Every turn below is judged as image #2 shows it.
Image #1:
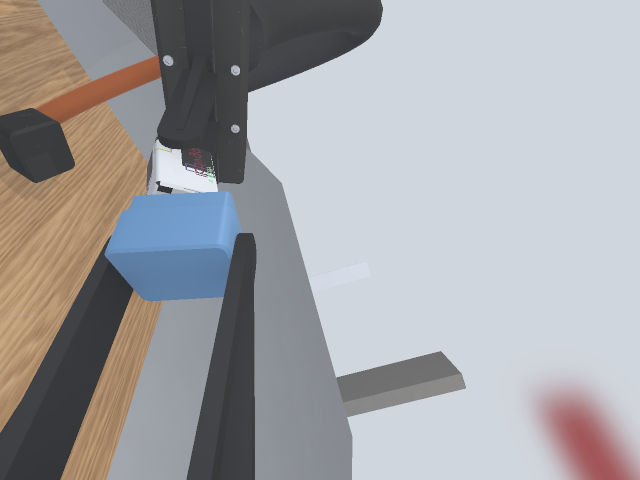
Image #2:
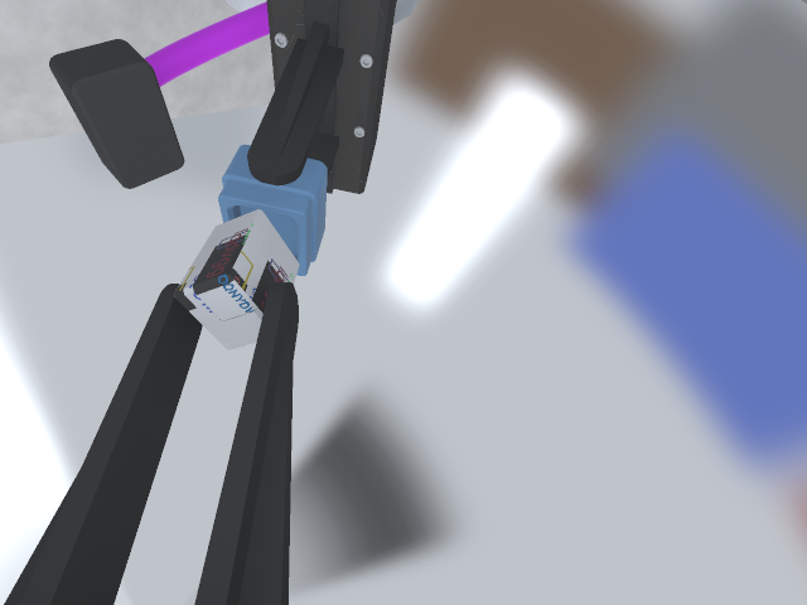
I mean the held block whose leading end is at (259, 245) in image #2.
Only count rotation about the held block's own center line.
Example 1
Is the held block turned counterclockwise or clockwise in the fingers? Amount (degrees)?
21° counterclockwise

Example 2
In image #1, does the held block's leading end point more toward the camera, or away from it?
Toward

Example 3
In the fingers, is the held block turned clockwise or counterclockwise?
Counterclockwise
